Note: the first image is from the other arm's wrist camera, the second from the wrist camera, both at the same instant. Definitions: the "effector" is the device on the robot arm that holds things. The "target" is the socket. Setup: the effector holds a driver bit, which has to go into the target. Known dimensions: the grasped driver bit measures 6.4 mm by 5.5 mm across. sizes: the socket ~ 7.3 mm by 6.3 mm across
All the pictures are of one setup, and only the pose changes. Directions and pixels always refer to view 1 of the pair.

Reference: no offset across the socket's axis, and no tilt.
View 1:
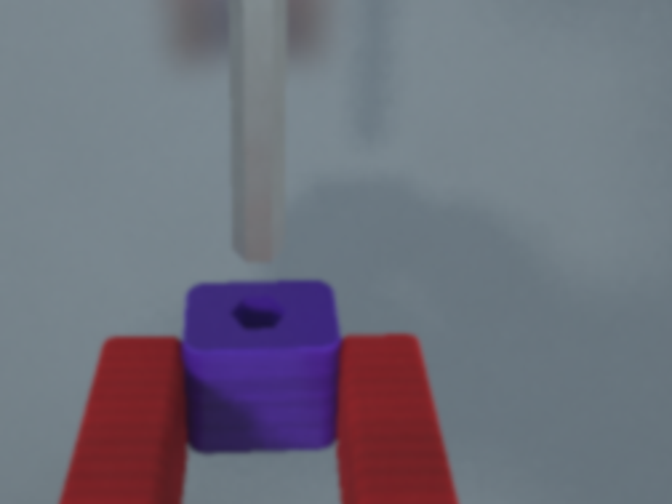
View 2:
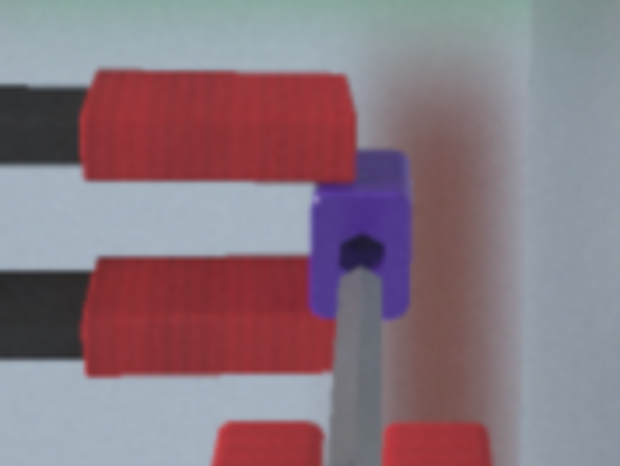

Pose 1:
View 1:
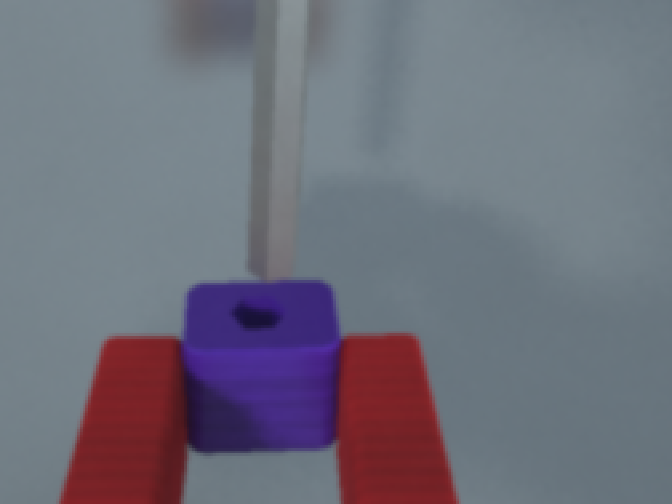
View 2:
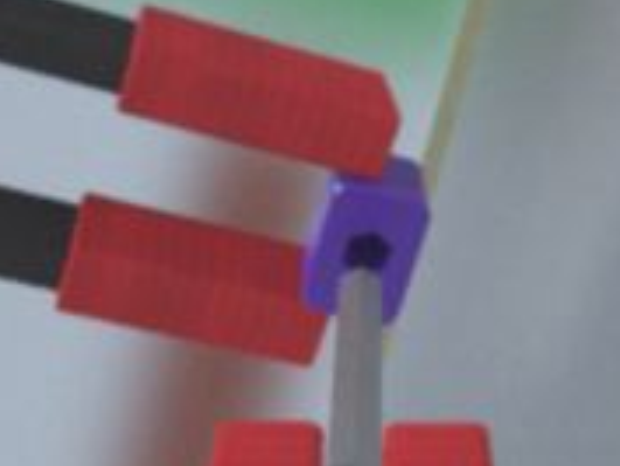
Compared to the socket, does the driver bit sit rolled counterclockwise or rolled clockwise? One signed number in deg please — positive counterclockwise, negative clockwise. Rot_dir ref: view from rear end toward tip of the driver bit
16
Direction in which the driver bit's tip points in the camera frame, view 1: [-0.05, 0.91, 0.40]
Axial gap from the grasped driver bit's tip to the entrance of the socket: 6.9 mm

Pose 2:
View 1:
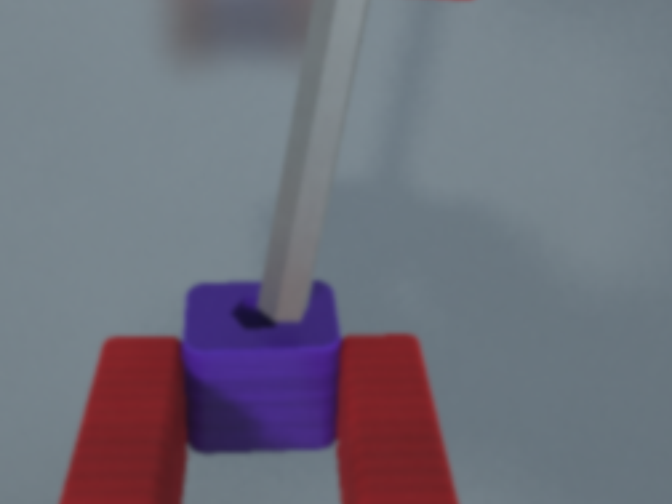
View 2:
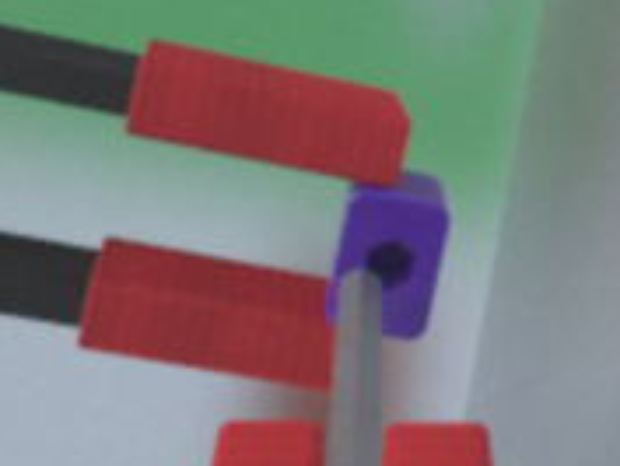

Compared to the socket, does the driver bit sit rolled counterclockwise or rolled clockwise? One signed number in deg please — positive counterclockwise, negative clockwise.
11
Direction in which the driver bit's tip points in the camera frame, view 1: [-0.17, 0.92, 0.35]
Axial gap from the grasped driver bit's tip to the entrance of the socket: 3.0 mm
